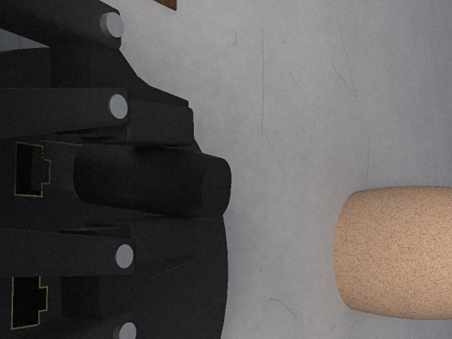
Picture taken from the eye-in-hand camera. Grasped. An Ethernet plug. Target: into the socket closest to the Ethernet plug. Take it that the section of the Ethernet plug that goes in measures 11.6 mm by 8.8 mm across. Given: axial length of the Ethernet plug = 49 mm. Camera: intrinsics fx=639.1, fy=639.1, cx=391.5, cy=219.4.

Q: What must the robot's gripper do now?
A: Tilt the Ethernet plug's tail end 7 degrees toward the top of the picture, pivoting on its leading end. Roll it 5 degrees clockwise, as seen from its tail end. Move the Ethernet plug 1.2 mm toward the bottom of the picture and 1.3 mm nearer to the camera. Then guide it straight in.

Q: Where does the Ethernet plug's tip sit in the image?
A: (42, 164)

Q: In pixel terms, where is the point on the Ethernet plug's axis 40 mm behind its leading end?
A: (182, 183)

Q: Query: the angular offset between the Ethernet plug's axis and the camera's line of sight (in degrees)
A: 44 degrees

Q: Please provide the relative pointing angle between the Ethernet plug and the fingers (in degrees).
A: 91 degrees

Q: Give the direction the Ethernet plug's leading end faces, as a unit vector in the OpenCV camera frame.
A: [-0.94, -0.13, 0.30]

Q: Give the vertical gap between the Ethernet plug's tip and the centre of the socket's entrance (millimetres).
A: 2.9 mm

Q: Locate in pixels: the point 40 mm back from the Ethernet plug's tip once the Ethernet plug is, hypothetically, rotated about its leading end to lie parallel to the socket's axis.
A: (180, 161)

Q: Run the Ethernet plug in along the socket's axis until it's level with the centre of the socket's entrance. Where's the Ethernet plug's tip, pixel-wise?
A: (33, 164)

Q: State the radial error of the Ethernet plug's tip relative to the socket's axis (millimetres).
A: 1.8 mm
